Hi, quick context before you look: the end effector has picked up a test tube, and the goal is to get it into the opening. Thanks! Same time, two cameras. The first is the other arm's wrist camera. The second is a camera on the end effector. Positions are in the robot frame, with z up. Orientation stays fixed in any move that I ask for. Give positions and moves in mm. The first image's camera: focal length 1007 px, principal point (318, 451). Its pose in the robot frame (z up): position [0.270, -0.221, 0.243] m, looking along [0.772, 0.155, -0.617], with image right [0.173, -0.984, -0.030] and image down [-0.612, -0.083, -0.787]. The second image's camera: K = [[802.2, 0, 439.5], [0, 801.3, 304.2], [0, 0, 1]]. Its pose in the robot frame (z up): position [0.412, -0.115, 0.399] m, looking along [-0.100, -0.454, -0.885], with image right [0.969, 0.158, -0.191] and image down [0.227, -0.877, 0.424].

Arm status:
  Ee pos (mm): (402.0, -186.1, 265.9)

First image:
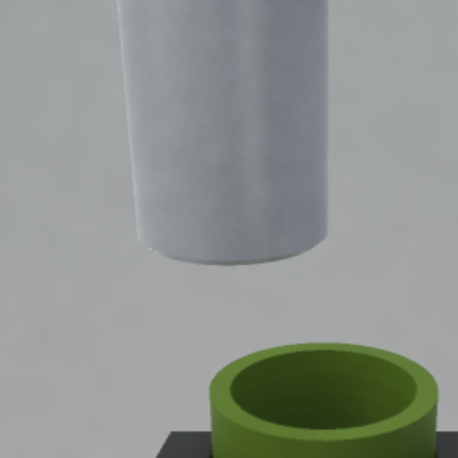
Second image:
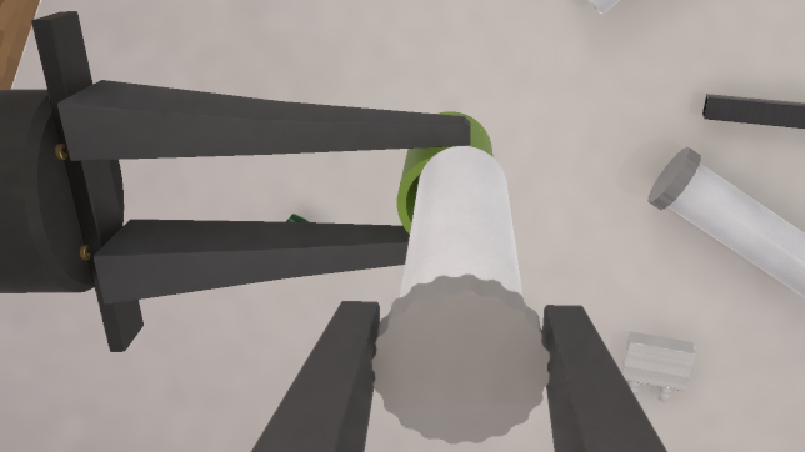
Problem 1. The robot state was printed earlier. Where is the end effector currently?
(402.0, -186.1, 265.9)
